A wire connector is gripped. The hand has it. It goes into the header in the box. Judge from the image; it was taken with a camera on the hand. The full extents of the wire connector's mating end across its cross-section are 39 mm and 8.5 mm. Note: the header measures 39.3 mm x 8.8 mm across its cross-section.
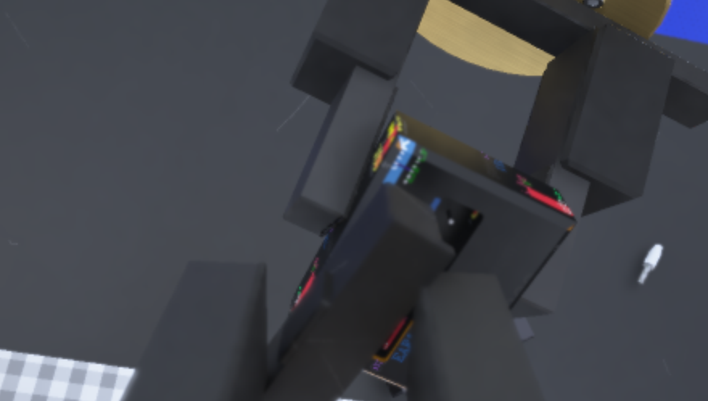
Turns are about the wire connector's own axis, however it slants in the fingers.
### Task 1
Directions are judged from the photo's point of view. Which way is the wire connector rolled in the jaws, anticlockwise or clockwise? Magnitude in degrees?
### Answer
Clockwise, 30.2°

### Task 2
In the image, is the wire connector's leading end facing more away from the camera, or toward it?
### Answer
Away

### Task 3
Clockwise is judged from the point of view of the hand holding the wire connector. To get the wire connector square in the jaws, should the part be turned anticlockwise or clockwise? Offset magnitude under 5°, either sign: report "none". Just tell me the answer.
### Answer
Anticlockwise
